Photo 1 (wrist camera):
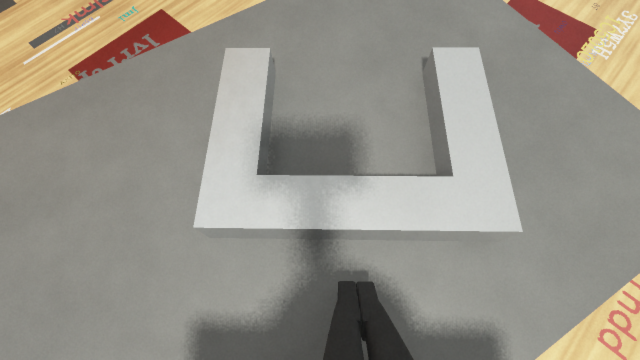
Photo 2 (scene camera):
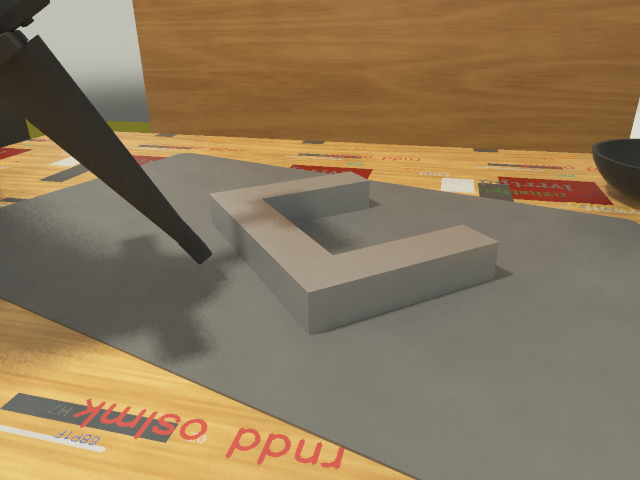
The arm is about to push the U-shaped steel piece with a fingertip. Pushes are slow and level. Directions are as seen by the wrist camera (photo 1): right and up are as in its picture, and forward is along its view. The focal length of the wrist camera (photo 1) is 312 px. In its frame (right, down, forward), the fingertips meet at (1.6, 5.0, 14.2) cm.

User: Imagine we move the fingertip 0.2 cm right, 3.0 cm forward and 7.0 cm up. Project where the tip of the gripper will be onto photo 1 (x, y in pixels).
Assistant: (353, 143)

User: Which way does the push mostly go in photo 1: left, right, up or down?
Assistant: up

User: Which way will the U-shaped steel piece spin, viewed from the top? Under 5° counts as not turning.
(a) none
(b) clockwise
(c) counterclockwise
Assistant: a

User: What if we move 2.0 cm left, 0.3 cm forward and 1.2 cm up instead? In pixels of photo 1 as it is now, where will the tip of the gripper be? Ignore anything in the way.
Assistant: (312, 263)

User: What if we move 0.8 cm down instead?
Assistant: (355, 308)
